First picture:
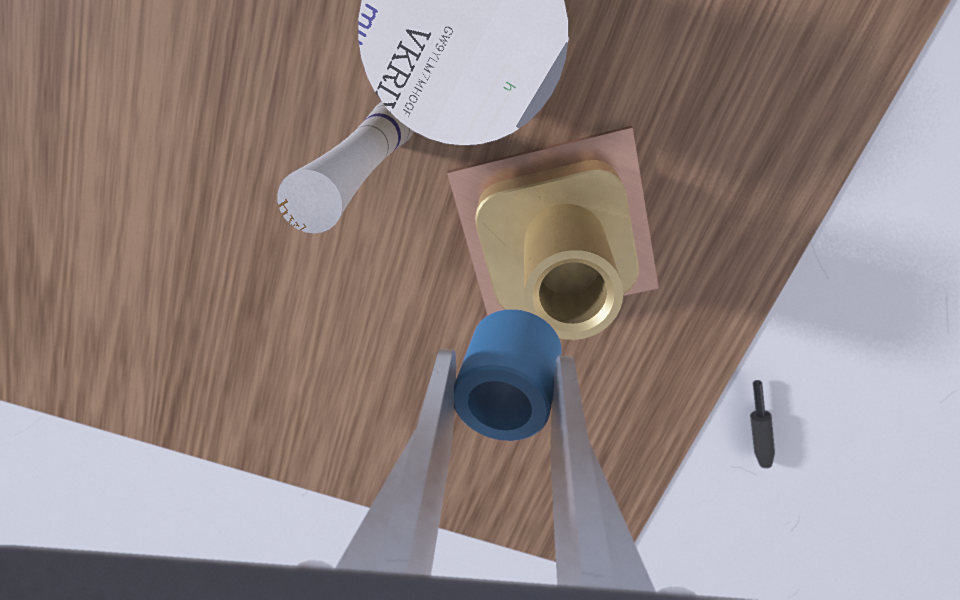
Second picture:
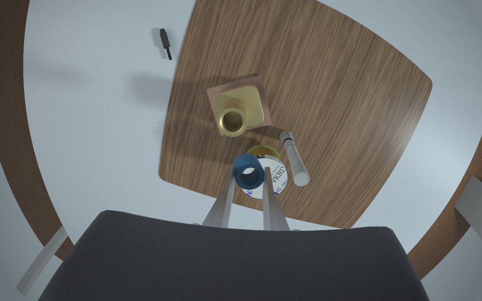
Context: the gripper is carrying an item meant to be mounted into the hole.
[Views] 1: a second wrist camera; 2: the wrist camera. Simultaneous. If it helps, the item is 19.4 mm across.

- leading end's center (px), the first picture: (516, 346)
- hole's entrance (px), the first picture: (573, 296)
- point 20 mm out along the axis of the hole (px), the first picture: (578, 326)
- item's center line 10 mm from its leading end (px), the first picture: (508, 376)
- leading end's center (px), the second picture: (246, 166)
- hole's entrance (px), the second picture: (232, 122)
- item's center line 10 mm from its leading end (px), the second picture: (248, 171)
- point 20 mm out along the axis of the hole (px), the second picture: (229, 129)
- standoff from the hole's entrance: 59 mm
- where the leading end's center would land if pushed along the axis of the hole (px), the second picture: (249, 136)
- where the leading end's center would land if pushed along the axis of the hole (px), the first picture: (519, 250)
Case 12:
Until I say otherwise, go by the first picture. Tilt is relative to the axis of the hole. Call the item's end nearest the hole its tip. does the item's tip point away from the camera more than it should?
no
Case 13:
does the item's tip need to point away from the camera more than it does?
yes
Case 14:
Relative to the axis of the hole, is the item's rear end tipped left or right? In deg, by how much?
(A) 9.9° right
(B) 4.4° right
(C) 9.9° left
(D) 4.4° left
C
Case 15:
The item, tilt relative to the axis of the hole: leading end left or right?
right
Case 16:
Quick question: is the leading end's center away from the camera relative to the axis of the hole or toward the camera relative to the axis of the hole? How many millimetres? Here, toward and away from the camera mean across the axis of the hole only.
16 mm toward
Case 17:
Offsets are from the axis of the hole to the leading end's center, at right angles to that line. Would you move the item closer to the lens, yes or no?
No
